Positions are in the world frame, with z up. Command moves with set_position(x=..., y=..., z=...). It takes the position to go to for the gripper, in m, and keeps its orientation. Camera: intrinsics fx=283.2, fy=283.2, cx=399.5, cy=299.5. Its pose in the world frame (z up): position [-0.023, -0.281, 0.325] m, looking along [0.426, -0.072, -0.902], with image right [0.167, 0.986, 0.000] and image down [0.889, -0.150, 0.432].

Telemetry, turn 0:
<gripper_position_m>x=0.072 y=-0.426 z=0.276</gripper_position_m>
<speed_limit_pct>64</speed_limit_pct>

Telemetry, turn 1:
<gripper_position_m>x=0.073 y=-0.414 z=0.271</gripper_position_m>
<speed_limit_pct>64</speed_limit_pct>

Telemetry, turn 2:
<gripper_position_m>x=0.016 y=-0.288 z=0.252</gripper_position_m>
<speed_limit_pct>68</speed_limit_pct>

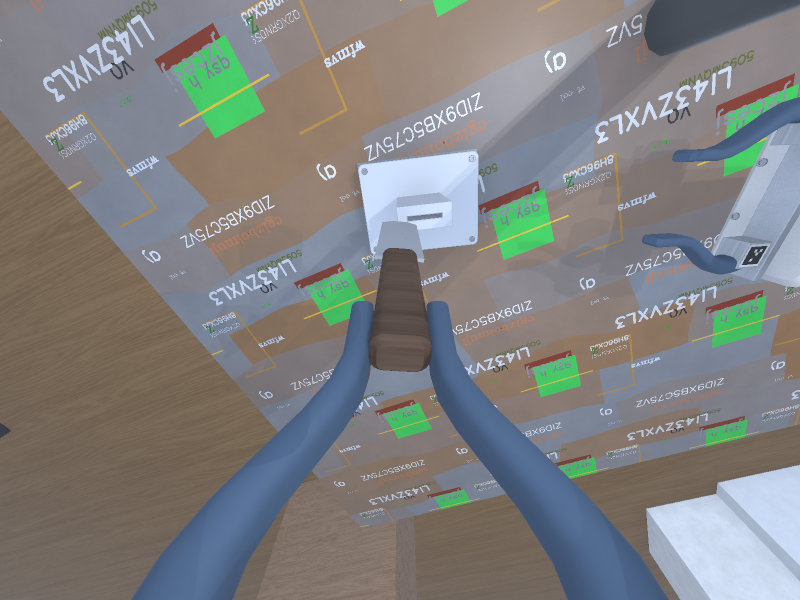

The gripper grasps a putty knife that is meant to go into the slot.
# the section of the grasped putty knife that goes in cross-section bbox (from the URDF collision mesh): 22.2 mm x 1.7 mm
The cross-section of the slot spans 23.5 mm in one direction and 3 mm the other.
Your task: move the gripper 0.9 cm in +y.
set_position(x=0.016, y=-0.279, z=0.252)
